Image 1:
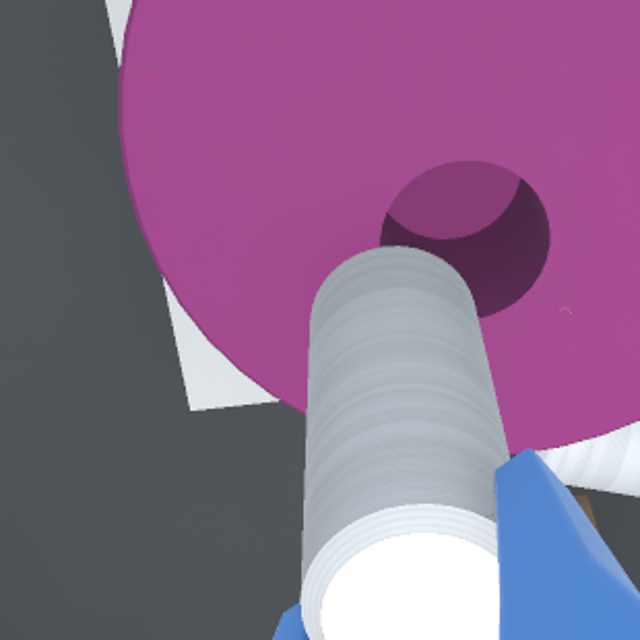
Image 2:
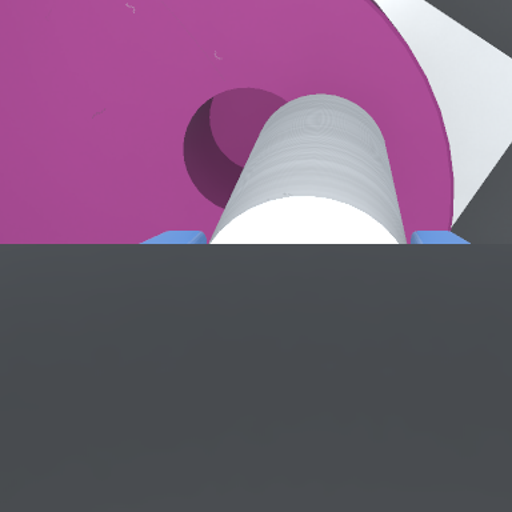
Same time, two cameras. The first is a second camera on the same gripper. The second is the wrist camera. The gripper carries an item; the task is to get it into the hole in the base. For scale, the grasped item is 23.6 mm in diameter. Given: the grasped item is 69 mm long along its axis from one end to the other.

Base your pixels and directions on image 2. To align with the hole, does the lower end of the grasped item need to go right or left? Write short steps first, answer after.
Tip at x=321, y=156, hole at x=248, y=152
Gap along the axis ≈ 5.6 mm
Pushed straight in, it lands at x=322, y=150
Its miss has a component of 74.0 px right
Scale that way ≈ 5.32 px/mm
Offset = 74.0 / 5.32 = 13.9 mm
=> left
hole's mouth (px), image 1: x=464, y=242
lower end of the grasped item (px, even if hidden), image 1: x=392, y=318
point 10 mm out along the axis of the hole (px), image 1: x=471, y=270
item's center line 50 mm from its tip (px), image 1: x=411, y=509
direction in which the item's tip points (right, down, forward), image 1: [0.00, -0.49, 0.87]
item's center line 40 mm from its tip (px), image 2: x=313, y=224
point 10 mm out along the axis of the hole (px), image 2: x=242, y=165
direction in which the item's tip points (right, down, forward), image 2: [0.00, -0.27, 0.96]
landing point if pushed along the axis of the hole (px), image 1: x=391, y=301
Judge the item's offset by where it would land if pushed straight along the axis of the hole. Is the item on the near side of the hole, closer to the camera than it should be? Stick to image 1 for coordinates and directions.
No
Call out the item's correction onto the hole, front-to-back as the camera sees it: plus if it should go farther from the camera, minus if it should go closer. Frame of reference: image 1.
-7.2 mm
